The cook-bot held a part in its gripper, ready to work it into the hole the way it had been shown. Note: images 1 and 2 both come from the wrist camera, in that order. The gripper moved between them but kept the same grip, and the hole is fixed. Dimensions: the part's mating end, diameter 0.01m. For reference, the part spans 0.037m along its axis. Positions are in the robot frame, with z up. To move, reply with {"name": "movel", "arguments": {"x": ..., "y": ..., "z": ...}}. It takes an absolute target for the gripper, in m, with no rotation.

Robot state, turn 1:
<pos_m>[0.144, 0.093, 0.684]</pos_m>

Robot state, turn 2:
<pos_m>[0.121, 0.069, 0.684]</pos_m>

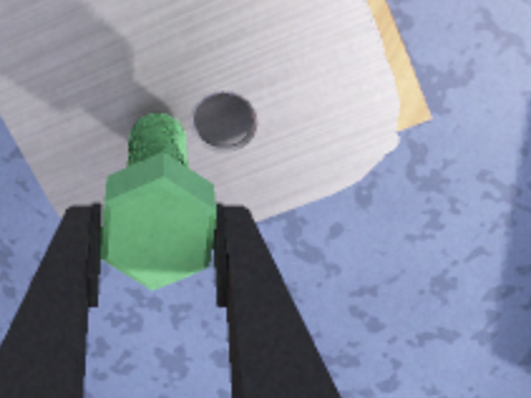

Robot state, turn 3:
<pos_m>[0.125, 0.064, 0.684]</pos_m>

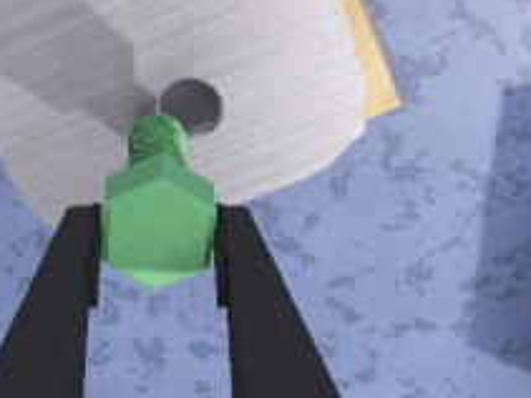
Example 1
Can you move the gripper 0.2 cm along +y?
{"name": "movel", "arguments": {"x": 0.125, "y": 0.066, "z": 0.684}}
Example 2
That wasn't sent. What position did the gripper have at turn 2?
[0.121, 0.069, 0.684]
